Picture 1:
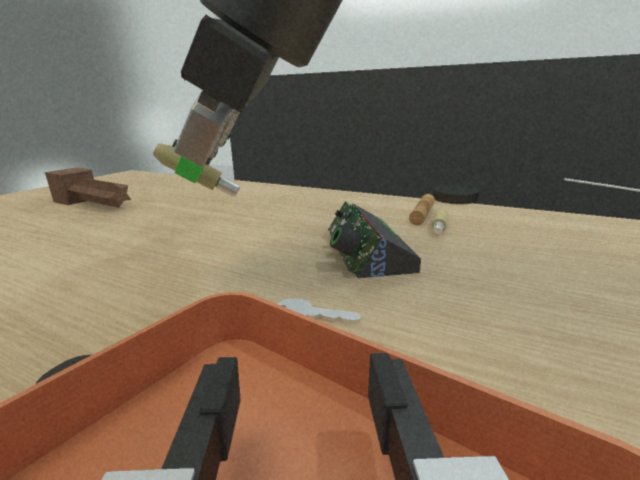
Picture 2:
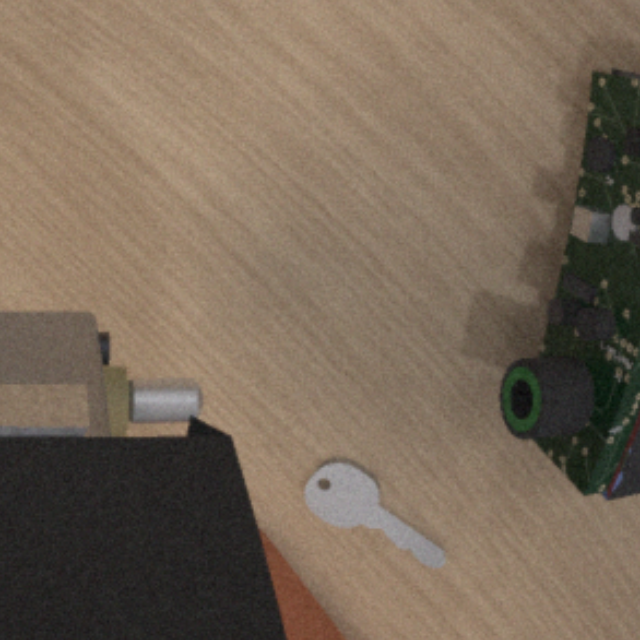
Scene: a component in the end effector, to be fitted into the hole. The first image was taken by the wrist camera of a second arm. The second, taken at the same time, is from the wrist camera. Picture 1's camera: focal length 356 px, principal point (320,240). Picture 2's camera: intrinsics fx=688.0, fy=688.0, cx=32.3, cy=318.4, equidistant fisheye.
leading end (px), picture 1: (237,192)
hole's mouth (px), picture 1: (336,235)
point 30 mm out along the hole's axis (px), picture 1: (298,216)
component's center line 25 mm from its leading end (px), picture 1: (200,172)
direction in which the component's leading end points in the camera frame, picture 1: [0.85, 0.45, 0.28]
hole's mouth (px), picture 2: (521,399)
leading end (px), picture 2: (199,400)
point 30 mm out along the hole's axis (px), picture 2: (406,408)
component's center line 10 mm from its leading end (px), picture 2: (146,401)
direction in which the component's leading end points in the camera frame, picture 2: [1.00, 0.00, 0.00]
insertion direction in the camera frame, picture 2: [1.00, -0.01, -0.02]
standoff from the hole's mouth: 71.8 mm
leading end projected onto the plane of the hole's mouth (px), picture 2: (511,384)
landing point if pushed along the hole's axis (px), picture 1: (332,240)

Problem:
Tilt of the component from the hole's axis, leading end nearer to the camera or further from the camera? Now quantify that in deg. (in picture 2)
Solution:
1 deg further

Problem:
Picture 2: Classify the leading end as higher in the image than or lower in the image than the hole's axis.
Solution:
higher

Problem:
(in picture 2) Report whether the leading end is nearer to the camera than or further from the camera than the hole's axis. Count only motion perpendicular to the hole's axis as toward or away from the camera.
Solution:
further

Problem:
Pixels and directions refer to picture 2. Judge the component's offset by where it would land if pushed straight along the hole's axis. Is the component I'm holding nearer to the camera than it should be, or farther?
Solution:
It's farther than it should be.

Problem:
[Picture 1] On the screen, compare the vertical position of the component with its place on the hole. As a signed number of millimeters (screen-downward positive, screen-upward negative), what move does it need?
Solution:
-4.2 mm

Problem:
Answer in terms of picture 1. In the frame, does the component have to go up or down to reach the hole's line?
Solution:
It has to go up in the frame.
